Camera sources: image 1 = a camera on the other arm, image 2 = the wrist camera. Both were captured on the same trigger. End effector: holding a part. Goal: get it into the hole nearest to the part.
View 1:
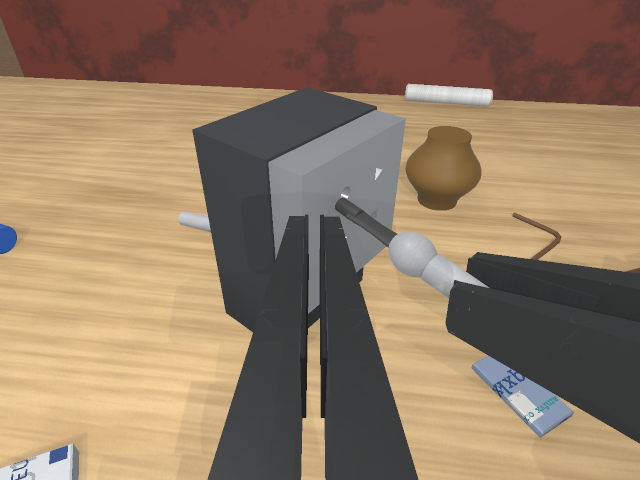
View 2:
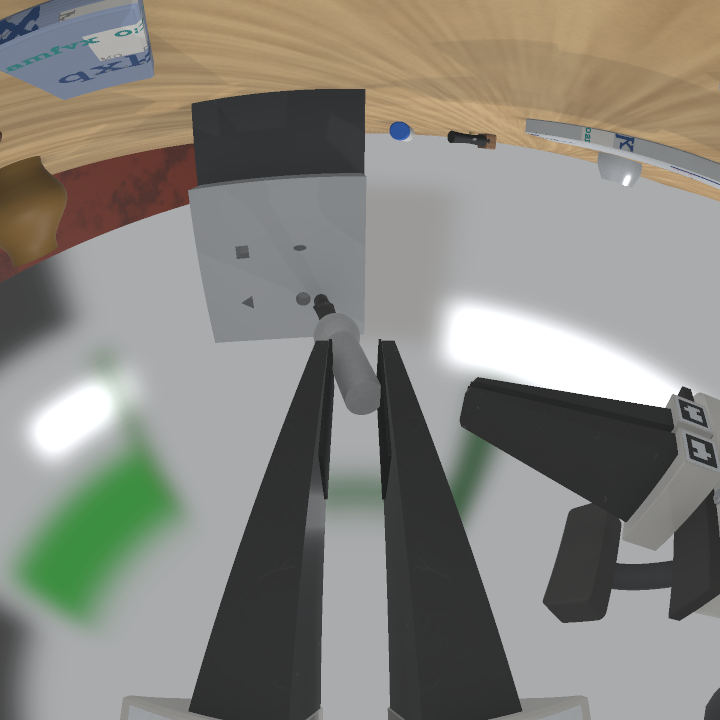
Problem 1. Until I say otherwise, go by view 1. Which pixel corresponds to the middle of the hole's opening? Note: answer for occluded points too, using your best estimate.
[345, 193]
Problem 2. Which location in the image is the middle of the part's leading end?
[340, 203]
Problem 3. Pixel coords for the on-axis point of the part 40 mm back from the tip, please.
[427, 264]
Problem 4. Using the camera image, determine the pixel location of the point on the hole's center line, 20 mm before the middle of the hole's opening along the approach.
[390, 212]
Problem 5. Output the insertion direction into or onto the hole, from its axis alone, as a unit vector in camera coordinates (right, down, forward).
[-0.77, -0.39, 0.51]
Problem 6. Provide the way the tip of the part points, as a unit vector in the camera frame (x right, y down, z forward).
[-0.67, -0.52, 0.52]
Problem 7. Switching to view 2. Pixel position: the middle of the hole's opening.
[303, 298]
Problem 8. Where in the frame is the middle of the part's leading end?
[320, 300]
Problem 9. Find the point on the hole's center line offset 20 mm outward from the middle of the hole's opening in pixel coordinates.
[301, 322]
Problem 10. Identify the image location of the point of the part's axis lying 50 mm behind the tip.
[347, 360]
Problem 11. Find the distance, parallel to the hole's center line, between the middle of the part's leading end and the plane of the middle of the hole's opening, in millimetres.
2.7 mm
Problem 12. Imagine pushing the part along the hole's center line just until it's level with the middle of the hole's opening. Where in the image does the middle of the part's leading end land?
[320, 297]
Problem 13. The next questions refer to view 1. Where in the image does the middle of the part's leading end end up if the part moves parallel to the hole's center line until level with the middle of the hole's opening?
[334, 201]
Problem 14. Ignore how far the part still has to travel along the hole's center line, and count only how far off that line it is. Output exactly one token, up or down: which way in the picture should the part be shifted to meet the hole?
up
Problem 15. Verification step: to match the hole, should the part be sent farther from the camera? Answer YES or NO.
YES
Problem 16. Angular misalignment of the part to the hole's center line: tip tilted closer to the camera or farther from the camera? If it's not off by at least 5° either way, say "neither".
neither
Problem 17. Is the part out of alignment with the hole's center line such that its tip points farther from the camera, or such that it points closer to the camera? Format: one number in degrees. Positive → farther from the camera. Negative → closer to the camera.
3
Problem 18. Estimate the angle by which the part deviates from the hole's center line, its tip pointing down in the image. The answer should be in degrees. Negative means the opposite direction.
-9
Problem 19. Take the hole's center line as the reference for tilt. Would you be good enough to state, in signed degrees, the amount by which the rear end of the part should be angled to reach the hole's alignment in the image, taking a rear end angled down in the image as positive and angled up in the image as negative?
-9°
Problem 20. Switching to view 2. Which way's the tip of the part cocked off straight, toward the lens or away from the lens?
Away
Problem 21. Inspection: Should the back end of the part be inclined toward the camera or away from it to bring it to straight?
The back end should be inclined 6° away from the camera.
